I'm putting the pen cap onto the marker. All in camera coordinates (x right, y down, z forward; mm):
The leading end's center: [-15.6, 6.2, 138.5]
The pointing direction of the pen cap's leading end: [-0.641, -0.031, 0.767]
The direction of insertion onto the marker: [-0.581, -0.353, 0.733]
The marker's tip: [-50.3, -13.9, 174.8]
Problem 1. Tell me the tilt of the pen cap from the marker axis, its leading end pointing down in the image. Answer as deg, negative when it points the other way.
17.8

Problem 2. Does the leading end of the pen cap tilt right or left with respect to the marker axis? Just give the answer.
Left

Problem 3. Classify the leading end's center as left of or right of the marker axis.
Right

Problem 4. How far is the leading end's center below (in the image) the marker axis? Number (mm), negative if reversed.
2.4
